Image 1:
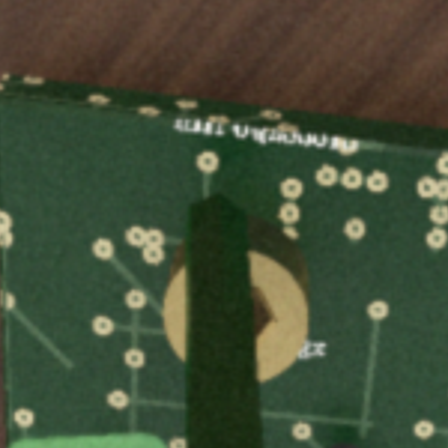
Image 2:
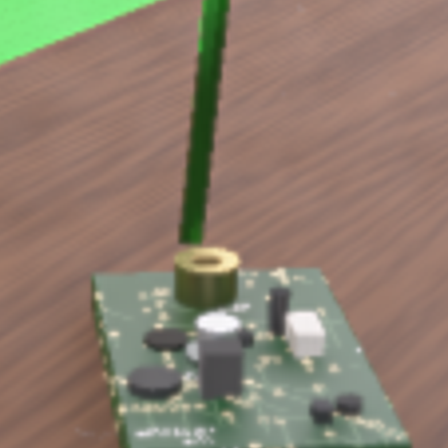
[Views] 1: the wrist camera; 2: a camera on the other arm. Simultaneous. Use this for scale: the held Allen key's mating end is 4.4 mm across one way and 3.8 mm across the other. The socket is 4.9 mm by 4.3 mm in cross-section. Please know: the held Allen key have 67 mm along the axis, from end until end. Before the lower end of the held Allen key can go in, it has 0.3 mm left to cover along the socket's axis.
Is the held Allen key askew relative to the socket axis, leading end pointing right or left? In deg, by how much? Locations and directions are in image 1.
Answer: Left, 4°
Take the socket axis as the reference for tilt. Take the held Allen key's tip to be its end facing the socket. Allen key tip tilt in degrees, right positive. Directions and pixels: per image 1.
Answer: -4
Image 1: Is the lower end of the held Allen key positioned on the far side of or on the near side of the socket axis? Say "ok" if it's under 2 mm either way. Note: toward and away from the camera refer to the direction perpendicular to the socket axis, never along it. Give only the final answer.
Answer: Near side
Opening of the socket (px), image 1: [236, 318]
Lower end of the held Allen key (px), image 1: [216, 223]
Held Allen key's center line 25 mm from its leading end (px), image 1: [222, 402]
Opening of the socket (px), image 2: [206, 259]
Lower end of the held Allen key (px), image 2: [190, 242]
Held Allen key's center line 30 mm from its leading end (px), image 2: [210, 57]
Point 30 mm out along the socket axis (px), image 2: [214, 71]
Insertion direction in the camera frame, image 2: [0.00, 0.88, 0.47]
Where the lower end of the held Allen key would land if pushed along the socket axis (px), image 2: [190, 244]
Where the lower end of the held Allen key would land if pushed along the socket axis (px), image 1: [216, 221]
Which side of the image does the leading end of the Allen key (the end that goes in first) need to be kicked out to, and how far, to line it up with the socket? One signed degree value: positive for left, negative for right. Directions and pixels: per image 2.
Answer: -4°
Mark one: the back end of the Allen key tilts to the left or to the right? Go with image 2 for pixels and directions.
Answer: right
